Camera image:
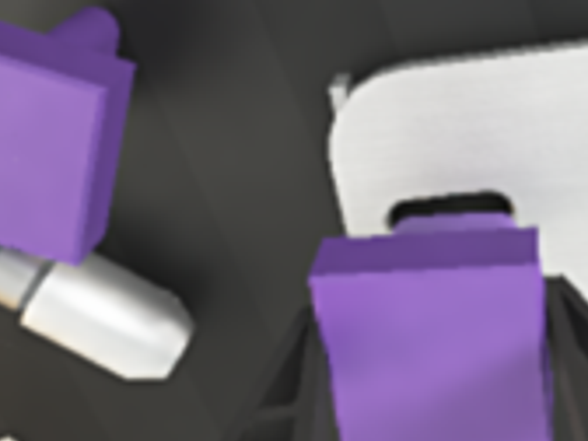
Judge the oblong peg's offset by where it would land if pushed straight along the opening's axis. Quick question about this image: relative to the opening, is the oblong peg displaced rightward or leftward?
It's displaced rightward.

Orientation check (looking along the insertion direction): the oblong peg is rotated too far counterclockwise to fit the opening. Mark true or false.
False
